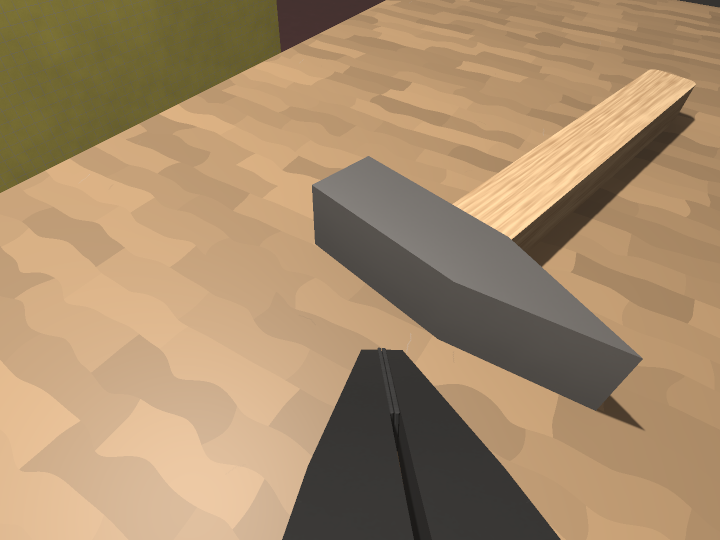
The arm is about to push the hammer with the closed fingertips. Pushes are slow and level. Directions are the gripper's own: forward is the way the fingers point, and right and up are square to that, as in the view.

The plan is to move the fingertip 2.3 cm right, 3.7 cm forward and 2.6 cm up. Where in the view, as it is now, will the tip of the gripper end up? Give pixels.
[440, 252]

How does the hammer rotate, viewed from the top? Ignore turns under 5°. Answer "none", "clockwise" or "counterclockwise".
none

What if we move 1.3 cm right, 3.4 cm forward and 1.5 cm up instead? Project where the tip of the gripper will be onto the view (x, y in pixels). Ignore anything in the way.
[412, 283]
